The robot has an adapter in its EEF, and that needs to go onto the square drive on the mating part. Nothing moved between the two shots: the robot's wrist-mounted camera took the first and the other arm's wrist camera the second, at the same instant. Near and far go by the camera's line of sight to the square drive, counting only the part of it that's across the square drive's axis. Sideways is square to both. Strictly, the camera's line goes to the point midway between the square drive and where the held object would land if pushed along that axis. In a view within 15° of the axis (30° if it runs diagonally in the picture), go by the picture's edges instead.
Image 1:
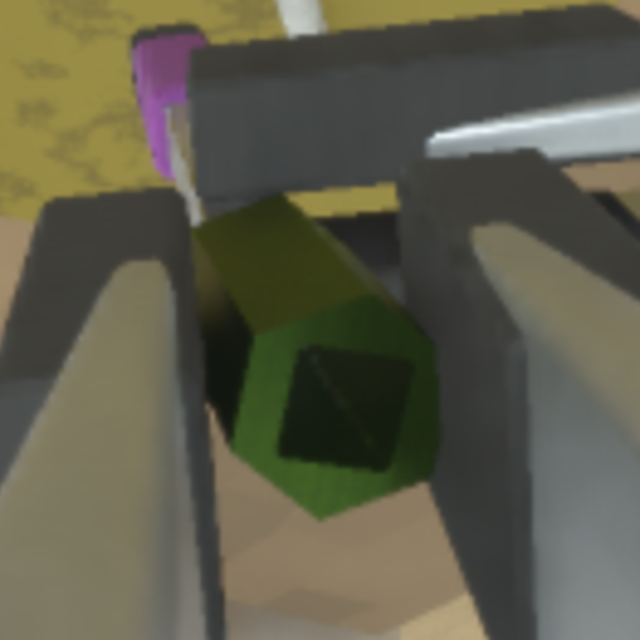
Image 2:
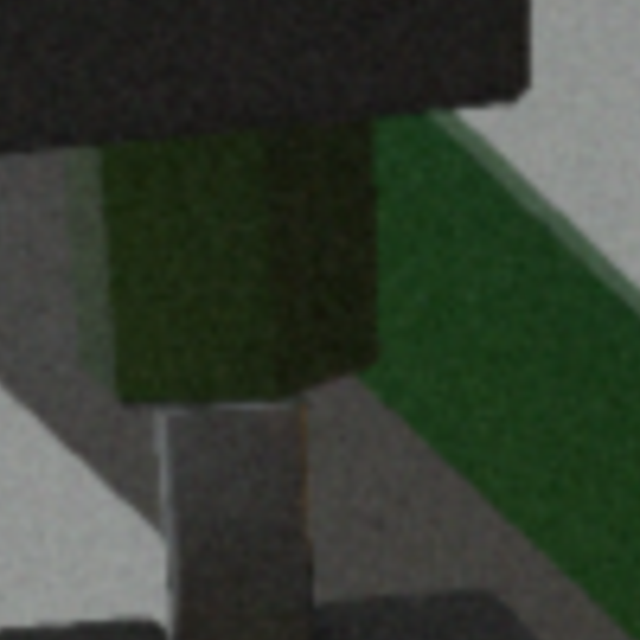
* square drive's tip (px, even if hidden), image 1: (259, 280)
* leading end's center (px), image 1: (260, 284)
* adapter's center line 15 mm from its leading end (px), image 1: (304, 349)
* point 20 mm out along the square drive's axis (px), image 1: (296, 371)
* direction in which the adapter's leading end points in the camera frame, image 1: [-0.09, -0.31, 0.95]
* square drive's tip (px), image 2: (227, 395)
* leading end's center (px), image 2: (226, 369)
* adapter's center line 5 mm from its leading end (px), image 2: (220, 254)
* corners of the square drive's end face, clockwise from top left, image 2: (153, 388), (292, 375), (307, 403), (159, 416)
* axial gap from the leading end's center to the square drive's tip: 1 mm
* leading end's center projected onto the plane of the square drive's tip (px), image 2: (227, 395)
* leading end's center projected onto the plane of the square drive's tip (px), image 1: (259, 280)

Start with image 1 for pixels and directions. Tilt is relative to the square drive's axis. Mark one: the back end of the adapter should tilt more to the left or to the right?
left

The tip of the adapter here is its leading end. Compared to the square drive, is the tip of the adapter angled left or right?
Left.

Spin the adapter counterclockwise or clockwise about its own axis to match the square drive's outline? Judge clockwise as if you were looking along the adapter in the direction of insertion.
counterclockwise

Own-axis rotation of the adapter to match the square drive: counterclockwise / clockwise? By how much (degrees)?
16.7° counterclockwise

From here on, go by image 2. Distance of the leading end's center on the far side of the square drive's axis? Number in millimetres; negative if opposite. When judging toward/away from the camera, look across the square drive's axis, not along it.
0
